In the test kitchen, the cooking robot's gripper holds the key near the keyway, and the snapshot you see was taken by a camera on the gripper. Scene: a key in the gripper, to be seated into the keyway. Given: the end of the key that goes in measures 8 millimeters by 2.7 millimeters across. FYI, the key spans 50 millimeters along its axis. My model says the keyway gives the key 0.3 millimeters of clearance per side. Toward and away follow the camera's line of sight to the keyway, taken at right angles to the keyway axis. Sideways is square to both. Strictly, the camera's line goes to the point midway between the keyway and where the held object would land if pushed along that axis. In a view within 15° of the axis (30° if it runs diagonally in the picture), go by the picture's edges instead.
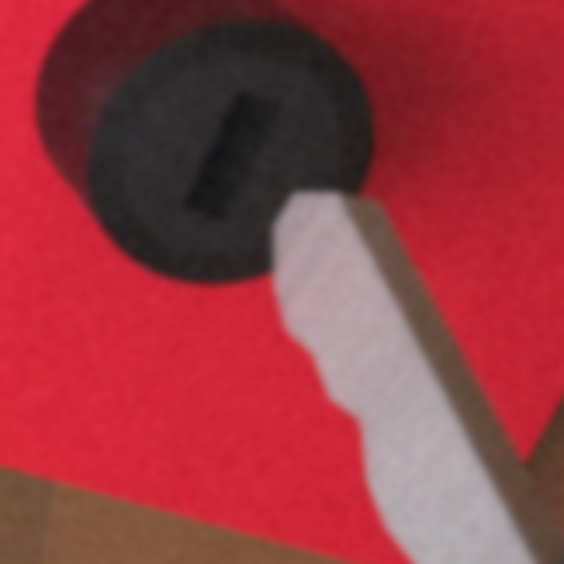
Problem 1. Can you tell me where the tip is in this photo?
(305, 212)

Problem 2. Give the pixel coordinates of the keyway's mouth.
(231, 156)

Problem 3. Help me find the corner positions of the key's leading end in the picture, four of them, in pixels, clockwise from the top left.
(295, 194), (336, 201), (316, 230), (275, 223)

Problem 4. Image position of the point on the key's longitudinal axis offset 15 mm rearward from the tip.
(402, 403)

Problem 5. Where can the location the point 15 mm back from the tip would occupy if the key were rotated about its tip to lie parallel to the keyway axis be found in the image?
(425, 331)

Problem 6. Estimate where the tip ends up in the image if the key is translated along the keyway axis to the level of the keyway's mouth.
(232, 139)

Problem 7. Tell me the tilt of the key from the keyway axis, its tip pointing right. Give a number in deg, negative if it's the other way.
13

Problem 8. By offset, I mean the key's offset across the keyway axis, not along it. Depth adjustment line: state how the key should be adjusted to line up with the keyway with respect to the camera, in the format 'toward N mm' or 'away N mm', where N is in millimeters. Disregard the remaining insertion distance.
away 0.9 mm

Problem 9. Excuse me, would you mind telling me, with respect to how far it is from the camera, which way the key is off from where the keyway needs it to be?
Too near the camera

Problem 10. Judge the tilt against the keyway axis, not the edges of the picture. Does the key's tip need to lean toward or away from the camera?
It needs to lean away from the camera.

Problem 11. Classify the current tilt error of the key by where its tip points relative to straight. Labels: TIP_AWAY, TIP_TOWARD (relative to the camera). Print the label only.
TIP_TOWARD

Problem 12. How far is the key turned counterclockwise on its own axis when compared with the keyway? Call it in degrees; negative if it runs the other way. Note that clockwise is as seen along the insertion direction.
5

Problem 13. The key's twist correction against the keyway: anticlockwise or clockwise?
The twist correction is clockwise.
